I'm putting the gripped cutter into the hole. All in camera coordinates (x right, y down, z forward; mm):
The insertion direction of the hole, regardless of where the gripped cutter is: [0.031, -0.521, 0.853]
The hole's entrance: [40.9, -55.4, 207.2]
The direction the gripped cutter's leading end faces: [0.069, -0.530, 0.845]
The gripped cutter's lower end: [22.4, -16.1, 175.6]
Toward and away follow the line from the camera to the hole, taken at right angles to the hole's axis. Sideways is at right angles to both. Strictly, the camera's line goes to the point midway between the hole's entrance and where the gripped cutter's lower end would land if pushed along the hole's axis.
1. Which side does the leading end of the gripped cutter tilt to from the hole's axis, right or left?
Right
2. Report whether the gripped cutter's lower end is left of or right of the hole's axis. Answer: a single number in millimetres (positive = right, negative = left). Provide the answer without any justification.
-21.9
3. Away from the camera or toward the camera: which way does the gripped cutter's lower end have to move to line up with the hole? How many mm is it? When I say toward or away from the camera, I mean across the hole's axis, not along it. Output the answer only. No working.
Toward, 10.0 mm
